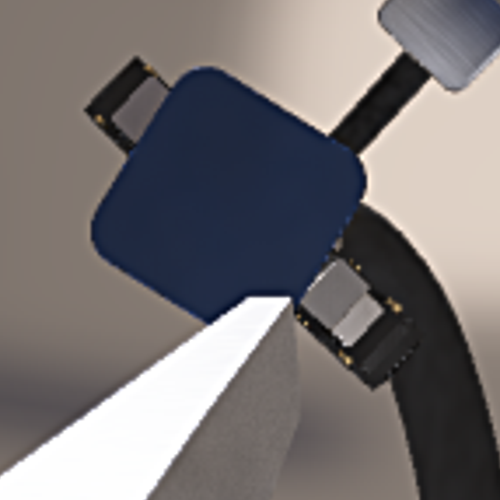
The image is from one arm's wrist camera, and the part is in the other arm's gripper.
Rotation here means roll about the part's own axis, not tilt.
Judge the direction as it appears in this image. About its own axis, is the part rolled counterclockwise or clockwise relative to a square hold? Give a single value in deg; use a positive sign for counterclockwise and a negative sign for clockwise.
+12
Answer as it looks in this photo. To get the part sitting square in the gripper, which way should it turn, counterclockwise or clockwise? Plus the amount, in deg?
Clockwise, 12 deg
